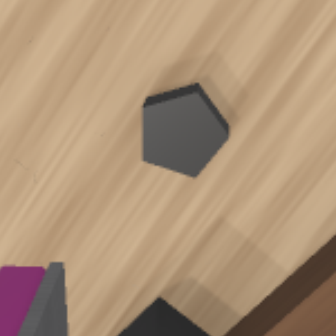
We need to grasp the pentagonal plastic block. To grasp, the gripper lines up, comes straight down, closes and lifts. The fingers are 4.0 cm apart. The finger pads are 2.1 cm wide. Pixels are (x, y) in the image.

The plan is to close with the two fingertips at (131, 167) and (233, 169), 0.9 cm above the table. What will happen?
It's held firmly, and lifts cleanly.
